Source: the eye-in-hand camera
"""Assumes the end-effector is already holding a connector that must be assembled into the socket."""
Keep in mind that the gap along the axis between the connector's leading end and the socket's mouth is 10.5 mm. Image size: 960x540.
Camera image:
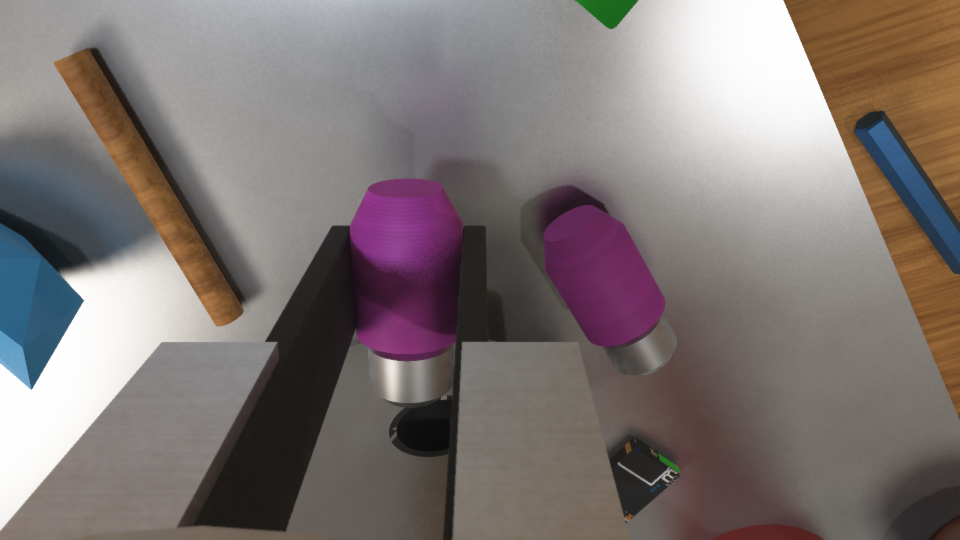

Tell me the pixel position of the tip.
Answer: [412, 392]
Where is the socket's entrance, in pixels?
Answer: [437, 424]
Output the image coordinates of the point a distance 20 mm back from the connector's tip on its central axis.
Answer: [409, 301]
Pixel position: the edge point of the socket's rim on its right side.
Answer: [477, 416]
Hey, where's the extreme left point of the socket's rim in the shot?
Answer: [396, 433]
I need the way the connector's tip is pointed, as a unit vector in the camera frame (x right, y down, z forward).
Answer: [0.00, 0.94, 0.35]
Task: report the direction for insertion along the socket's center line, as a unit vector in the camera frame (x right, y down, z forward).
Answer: [0.12, 0.89, 0.45]
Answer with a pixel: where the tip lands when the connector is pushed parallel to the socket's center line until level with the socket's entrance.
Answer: [420, 434]
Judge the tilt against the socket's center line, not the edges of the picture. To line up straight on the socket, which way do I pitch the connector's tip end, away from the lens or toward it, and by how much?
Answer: Away from the lens, 5°
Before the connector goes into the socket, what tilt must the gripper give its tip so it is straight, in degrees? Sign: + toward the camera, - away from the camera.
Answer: -5°
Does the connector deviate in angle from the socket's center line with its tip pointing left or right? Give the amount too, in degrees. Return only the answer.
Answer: 8 degrees left
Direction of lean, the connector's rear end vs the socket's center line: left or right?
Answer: Right
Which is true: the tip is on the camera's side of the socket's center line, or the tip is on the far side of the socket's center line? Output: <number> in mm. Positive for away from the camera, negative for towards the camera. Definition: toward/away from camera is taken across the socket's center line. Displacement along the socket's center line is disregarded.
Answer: -2.0
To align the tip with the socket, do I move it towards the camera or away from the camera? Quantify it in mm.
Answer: 2.0 mm away
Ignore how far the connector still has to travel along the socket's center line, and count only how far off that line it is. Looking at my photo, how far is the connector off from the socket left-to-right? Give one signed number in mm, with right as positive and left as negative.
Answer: -3.7 mm
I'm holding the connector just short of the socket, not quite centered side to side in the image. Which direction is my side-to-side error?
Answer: Leftward.
